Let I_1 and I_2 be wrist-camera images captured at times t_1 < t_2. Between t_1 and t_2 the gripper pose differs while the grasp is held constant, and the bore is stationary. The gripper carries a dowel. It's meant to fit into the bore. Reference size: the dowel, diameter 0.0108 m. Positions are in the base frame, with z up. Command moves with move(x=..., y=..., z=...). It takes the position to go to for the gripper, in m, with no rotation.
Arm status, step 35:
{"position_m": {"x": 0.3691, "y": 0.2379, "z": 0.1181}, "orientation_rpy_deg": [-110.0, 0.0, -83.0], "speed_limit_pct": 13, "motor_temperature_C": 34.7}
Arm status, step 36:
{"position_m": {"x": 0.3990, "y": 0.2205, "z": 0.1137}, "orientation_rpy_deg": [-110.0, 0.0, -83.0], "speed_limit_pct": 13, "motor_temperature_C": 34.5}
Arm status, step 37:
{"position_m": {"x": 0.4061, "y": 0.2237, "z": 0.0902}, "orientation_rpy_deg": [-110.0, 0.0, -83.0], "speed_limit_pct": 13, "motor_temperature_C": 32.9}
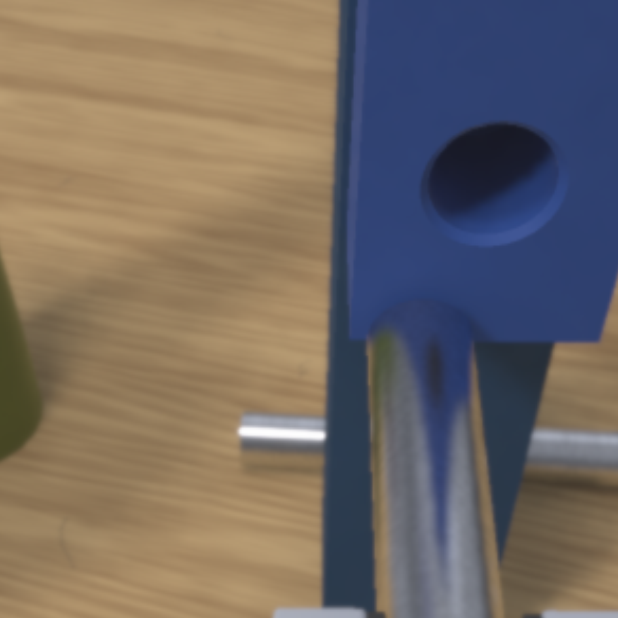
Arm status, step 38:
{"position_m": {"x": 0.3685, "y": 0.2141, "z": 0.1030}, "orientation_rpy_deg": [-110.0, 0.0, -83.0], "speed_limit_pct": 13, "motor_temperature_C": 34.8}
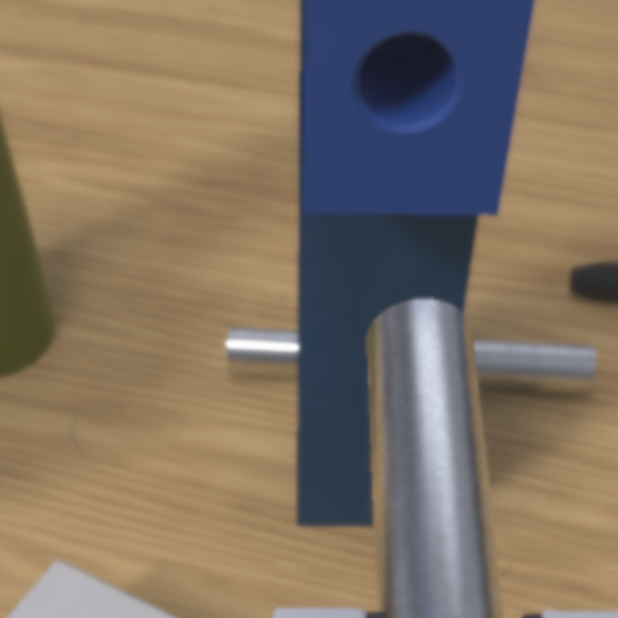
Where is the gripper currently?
{"x": 0.3685, "y": 0.2141, "z": 0.1030}
